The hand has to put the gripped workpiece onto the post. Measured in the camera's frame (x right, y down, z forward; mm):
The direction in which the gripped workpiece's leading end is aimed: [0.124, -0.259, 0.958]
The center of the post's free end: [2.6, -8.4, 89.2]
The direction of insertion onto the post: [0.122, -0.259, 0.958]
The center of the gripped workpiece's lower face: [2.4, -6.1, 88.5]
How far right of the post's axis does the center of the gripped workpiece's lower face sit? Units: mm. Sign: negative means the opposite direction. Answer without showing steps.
0.0
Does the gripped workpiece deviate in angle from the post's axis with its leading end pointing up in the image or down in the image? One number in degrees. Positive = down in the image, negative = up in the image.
0.0
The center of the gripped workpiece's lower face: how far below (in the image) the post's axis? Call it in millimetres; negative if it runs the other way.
2.0
